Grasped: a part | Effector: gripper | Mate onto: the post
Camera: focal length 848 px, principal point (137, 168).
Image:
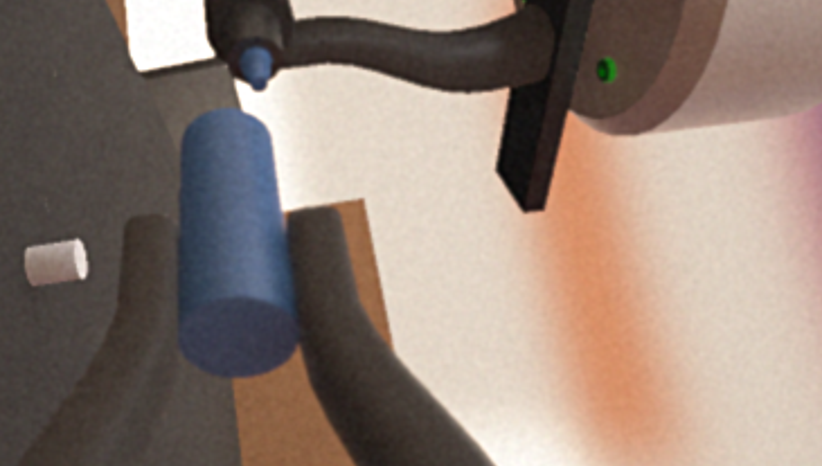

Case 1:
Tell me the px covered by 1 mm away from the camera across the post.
4.8
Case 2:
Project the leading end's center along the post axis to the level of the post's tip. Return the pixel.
(222, 101)
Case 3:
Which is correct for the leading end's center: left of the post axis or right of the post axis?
Left
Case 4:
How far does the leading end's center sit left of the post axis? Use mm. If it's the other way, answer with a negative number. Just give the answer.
6.7
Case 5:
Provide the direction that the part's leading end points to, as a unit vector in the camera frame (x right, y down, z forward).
[0.05, -0.61, 0.79]
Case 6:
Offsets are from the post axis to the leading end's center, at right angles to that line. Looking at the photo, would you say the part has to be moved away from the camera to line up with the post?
No
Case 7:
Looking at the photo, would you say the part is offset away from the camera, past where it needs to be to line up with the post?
Yes
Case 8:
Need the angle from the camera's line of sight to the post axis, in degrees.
32°
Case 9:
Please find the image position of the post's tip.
(259, 85)
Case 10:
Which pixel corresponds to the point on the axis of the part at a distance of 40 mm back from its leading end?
(237, 329)
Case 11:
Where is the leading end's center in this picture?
(226, 145)
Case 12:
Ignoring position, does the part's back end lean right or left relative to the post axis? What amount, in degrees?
Left, 1°
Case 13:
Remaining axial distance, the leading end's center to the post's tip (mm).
13.3 mm
